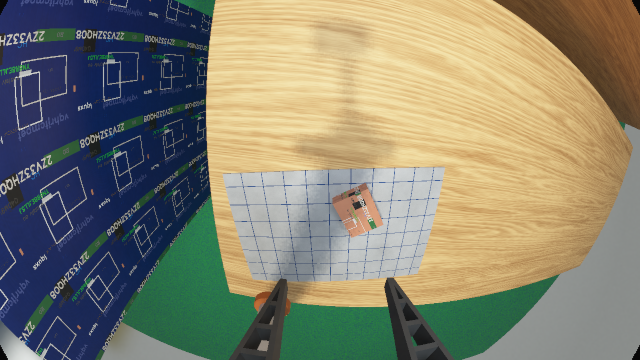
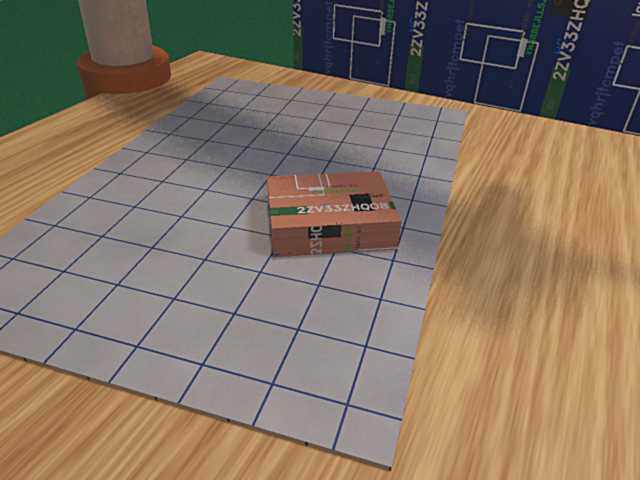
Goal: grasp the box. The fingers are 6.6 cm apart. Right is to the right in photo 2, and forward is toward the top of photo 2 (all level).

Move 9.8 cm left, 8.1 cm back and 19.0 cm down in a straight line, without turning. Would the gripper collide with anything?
No
